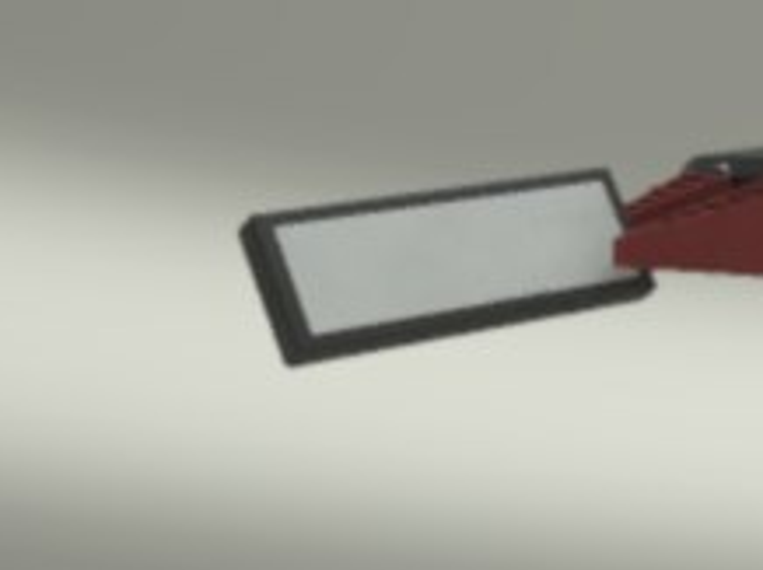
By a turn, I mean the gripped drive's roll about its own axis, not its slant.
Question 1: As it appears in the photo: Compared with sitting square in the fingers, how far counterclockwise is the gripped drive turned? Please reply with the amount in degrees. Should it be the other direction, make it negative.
+30.3

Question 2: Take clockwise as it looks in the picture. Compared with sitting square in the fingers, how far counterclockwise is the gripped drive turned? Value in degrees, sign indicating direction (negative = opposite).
+30.3

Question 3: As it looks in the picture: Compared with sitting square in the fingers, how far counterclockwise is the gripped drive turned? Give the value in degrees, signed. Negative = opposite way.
+30.3

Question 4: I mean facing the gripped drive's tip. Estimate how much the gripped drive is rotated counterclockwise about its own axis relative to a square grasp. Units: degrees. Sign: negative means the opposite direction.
+30.3
